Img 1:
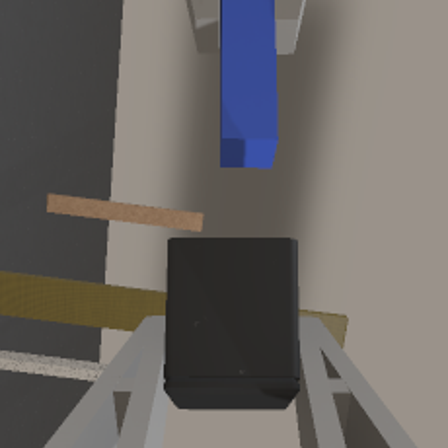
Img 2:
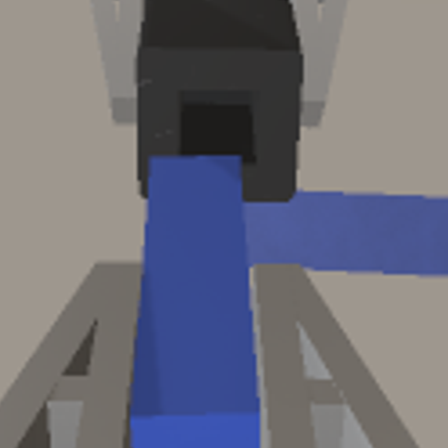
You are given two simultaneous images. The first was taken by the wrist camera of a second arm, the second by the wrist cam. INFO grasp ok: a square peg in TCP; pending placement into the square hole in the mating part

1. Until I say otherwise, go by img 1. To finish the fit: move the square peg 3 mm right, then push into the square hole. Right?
No. That move goes the wrong way. Roll the square peg 3° clockwise, as seen from its tail end. Shift the square peg 3 mm left. Then guide it straight in.
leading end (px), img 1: (247, 154)
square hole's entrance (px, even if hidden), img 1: (232, 261)
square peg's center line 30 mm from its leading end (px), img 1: (246, 15)
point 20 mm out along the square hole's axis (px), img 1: (233, 159)
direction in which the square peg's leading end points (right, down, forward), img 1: [0.00, 0.98, -0.21]
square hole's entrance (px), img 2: (218, 128)
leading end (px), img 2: (196, 196)
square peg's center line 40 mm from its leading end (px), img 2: (197, 402)
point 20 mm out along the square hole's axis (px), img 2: (220, 195)
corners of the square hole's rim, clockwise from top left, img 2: (179, 89), (259, 91), (256, 165), (178, 163)
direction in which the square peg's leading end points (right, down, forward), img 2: [-0.02, -0.54, 0.84]
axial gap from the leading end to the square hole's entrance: 21 mm
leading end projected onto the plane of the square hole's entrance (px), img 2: (197, 125)
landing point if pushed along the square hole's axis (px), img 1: (247, 260)
